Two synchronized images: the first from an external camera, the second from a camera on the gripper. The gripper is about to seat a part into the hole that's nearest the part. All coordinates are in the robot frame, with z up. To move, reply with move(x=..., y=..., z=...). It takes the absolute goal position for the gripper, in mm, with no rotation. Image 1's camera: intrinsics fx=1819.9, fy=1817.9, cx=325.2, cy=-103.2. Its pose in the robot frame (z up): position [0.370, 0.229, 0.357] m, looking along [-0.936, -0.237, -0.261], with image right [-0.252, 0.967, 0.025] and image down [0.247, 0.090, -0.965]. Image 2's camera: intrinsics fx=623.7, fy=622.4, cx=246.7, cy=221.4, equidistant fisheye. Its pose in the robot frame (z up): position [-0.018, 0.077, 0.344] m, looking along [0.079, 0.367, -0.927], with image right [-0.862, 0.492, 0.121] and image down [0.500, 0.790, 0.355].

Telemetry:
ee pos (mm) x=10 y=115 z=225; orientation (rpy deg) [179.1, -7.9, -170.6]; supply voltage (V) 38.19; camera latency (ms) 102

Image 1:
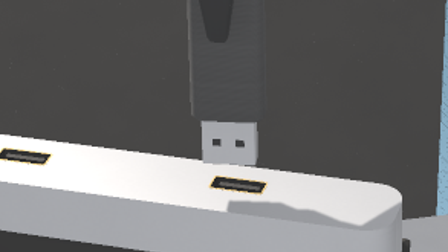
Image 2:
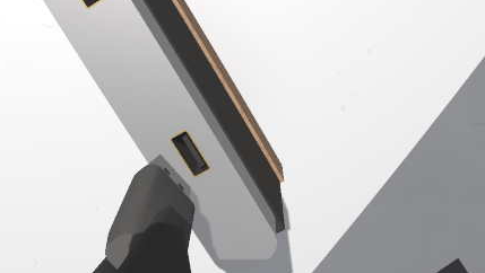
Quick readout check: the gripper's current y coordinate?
115 mm
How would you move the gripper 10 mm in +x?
move(x=20, y=115, z=225)
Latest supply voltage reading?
38.19 V
